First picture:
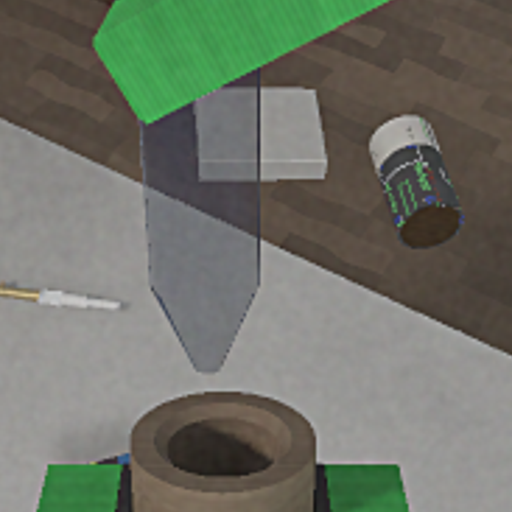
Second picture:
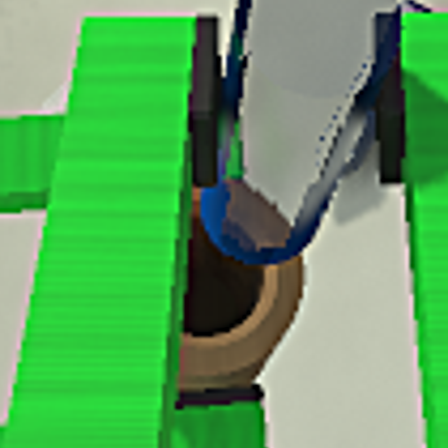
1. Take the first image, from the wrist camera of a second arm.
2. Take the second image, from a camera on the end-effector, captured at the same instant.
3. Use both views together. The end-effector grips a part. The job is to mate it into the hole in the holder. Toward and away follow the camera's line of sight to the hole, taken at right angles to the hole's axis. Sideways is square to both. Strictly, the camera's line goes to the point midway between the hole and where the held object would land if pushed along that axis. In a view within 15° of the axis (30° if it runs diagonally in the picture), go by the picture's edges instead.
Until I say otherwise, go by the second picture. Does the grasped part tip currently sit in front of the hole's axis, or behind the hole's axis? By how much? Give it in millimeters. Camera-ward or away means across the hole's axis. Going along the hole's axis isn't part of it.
behind, 4 mm
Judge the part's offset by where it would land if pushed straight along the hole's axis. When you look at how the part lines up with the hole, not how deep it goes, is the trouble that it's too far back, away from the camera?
Yes
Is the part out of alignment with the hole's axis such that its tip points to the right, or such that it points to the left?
right
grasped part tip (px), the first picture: [207, 367]
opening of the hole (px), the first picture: [222, 438]
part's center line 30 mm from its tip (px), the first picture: [200, 143]
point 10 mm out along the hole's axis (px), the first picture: [222, 371]
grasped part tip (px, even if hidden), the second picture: [252, 236]
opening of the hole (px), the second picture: [205, 271]
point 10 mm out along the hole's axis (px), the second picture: [213, 250]
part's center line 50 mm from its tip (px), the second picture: [301, 76]
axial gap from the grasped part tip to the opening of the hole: 8 mm
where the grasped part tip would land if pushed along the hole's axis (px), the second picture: [244, 253]
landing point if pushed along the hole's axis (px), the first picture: [208, 418]
